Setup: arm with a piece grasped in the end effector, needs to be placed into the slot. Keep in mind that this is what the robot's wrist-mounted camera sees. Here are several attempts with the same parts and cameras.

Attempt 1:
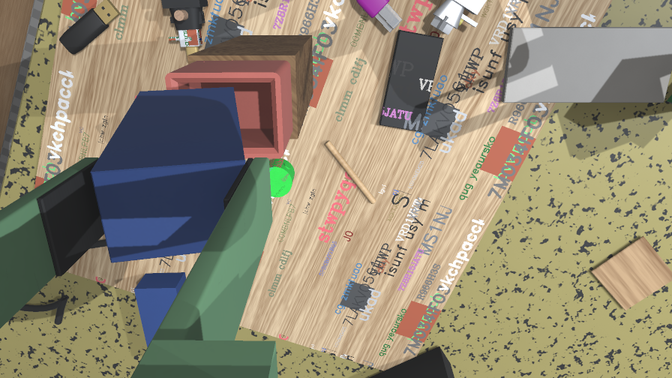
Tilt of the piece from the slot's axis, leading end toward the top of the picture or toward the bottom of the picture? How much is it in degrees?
Up, 2.7°
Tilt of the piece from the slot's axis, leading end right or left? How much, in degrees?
Left, 13.8°
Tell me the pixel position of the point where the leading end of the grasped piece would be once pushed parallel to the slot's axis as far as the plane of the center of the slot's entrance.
(196, 115)

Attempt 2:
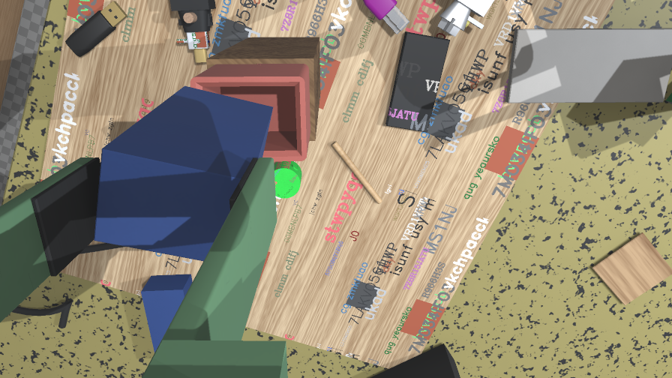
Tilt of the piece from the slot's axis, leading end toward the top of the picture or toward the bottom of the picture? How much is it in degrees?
Up, 0.2°
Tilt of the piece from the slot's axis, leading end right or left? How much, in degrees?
Left, 2.6°
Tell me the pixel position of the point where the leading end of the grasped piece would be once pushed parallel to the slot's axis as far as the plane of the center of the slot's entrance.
(227, 122)

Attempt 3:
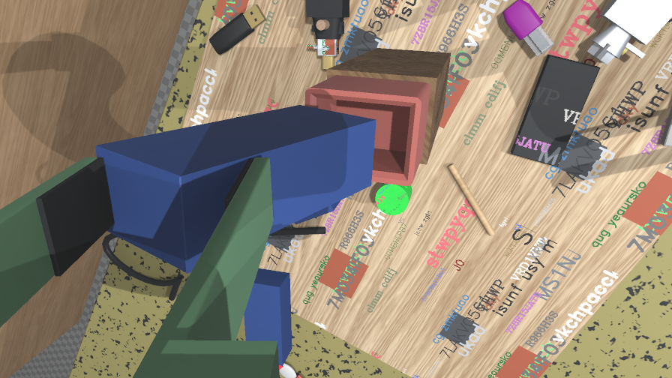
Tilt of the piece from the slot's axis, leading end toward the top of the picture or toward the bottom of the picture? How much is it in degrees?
Down, 1.5°
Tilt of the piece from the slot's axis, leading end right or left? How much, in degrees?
Right, 20.8°
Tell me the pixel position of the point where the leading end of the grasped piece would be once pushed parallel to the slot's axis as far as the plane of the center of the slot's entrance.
(343, 135)

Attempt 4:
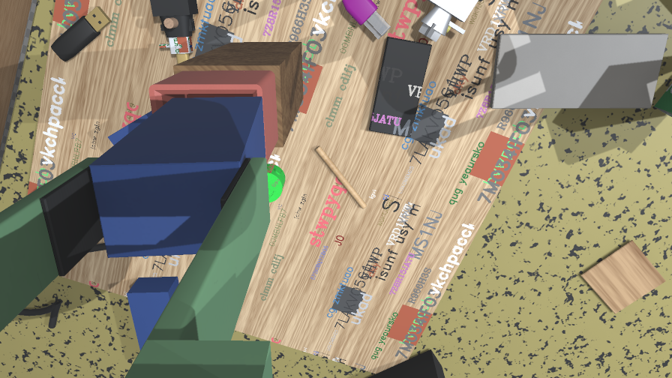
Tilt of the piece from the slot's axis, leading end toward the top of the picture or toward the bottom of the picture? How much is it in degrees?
Down, 0.1°
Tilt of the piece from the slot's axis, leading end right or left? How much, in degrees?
Left, 5.4°
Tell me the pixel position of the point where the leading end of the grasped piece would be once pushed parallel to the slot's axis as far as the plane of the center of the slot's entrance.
(223, 124)

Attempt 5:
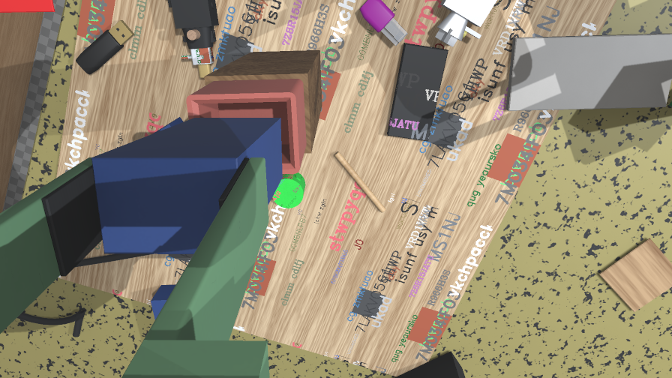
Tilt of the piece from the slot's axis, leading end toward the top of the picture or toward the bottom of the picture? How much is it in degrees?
Down, 6.1°
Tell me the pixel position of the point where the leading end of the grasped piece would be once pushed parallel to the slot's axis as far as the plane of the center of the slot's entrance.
(244, 140)

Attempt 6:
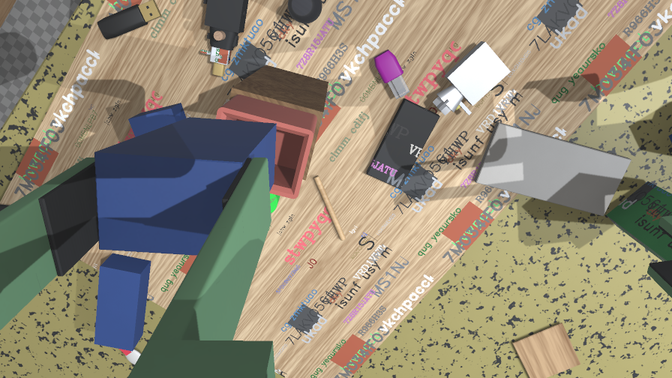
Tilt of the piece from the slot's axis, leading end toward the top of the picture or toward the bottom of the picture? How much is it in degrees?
Down, 5.6°
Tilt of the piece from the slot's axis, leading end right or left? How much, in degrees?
Left, 1.5°
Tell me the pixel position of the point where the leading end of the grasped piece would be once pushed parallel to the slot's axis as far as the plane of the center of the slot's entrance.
(246, 132)

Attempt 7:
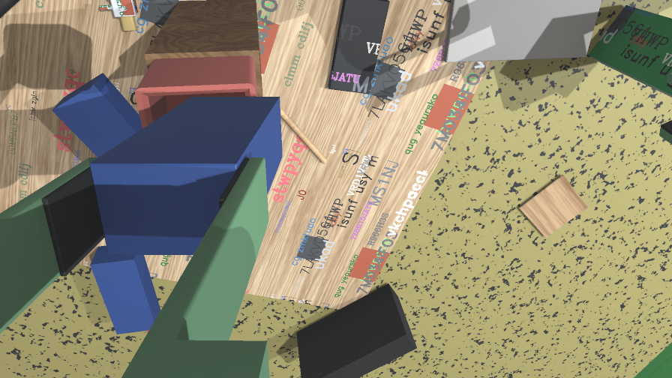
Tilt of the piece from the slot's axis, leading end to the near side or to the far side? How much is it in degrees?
Far side, 7.4°
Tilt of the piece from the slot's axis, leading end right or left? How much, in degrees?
Right, 11.5°
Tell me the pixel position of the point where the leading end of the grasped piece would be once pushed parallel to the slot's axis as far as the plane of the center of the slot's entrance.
(238, 122)

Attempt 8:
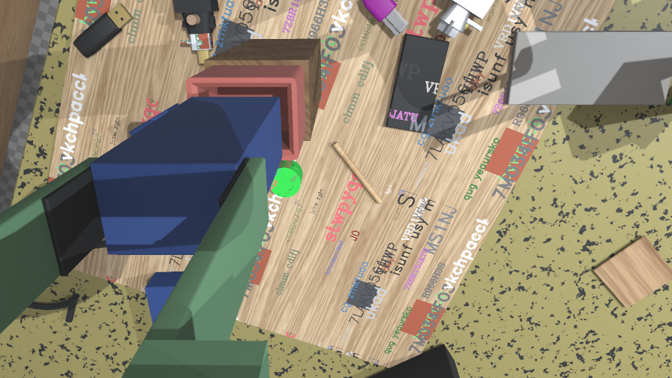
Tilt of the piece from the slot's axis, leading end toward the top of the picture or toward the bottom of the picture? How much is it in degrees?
0.0°
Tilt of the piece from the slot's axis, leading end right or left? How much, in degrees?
0.0°
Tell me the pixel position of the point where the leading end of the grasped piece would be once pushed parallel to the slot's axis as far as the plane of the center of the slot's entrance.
(243, 120)
